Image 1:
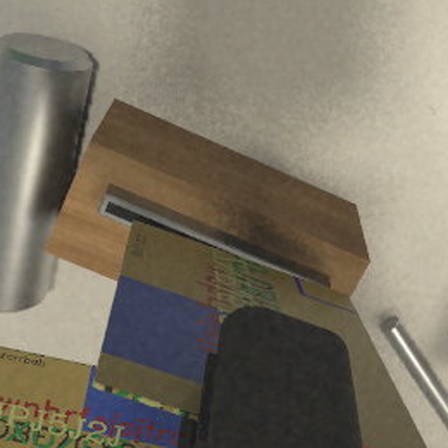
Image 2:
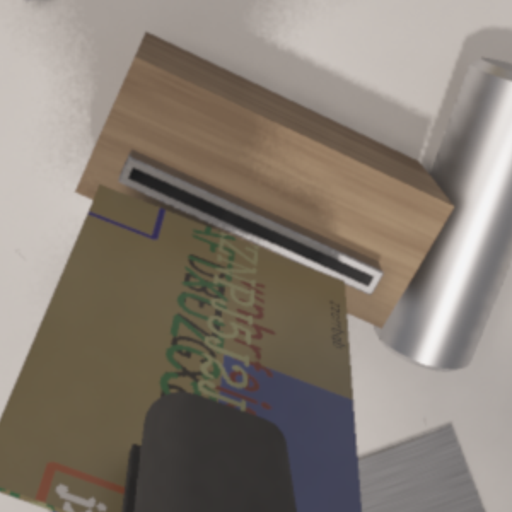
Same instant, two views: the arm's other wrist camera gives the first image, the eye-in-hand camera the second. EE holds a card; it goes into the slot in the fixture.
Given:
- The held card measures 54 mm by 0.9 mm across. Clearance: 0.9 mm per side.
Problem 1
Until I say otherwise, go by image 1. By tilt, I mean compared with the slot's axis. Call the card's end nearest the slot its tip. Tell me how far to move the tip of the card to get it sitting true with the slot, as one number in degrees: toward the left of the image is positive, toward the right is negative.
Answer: -4°
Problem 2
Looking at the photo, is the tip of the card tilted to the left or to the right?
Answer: To the left.
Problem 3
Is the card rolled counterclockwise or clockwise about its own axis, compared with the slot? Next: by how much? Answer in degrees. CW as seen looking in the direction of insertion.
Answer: counterclockwise, 3 deg
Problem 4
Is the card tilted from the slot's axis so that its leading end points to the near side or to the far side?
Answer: far side
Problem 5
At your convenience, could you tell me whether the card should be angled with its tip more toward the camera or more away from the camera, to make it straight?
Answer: Toward
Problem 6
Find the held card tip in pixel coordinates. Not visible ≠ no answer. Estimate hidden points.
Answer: [242, 259]
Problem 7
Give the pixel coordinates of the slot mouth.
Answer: [216, 252]
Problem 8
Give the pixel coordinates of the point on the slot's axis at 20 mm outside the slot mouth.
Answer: [211, 292]
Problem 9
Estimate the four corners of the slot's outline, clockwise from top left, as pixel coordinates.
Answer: [108, 201], [323, 291], [318, 300], [104, 211]
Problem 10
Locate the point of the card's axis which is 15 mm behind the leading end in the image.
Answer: [246, 280]
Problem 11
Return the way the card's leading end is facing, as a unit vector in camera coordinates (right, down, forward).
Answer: [-0.09, -0.21, 0.97]
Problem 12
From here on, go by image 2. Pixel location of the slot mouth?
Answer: [253, 228]
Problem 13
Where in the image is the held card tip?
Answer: [223, 234]
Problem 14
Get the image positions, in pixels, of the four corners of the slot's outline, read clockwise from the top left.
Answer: [132, 166], [374, 276], [368, 287], [127, 178]
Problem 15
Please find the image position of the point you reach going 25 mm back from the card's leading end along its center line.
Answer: [213, 299]
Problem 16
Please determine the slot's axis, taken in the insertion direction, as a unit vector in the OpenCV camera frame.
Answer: [0.01, -0.35, 0.94]
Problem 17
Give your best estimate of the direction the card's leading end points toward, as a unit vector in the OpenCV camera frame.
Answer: [0.09, -0.48, 0.87]
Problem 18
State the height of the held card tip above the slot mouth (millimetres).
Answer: 3.8 mm
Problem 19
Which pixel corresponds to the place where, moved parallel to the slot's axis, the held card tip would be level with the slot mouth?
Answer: [222, 228]
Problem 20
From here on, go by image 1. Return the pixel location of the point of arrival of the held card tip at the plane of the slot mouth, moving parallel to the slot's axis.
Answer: [242, 252]
